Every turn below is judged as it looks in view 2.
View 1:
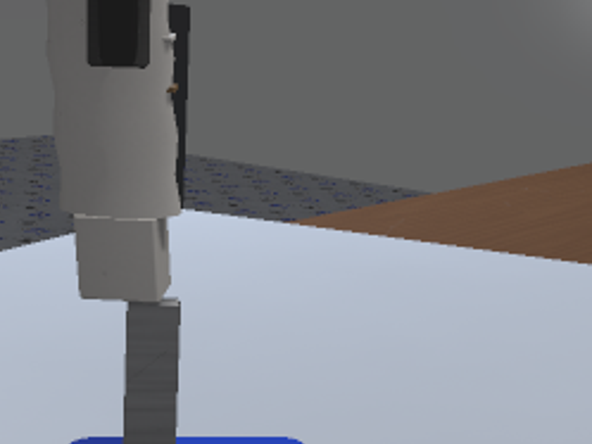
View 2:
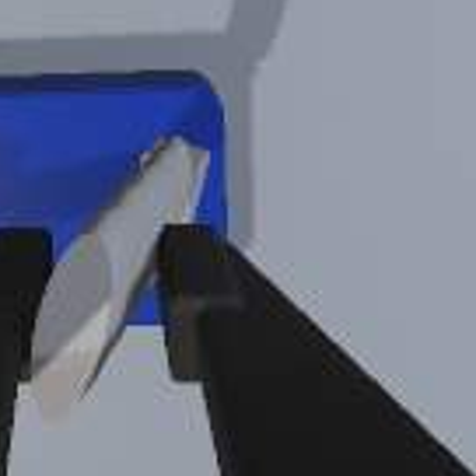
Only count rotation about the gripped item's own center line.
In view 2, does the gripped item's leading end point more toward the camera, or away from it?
away
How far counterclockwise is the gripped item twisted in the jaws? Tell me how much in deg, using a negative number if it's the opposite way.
-16
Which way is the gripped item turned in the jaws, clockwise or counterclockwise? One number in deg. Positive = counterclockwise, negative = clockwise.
-16
